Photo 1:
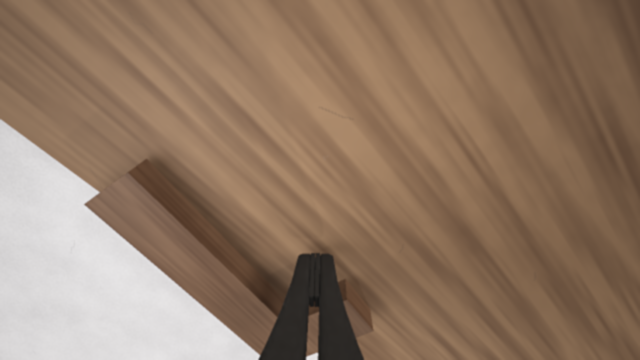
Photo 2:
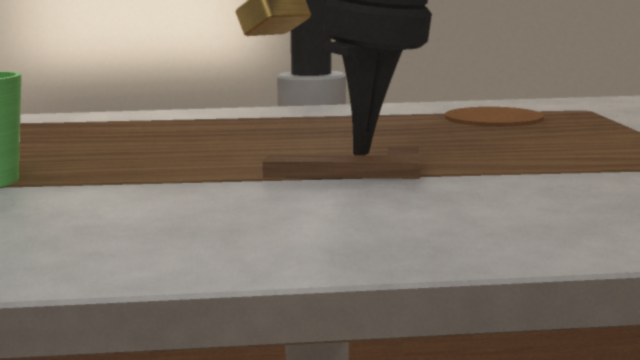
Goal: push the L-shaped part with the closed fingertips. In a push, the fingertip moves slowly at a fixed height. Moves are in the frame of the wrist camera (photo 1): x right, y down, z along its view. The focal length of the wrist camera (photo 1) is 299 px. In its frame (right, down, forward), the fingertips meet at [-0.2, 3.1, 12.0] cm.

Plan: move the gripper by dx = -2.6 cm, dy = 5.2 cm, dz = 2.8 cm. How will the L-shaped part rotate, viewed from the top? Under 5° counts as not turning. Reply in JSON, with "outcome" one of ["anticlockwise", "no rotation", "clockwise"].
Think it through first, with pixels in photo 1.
The push goes from [315, 257] to [264, 349].
In photo 1, it goes mostly down.
The center of mass is at [245, 287].
The push's line passes right of the center of mass.
Pushing down, right of the center of mass, turns it clockwise.
Answer: {"outcome": "clockwise"}
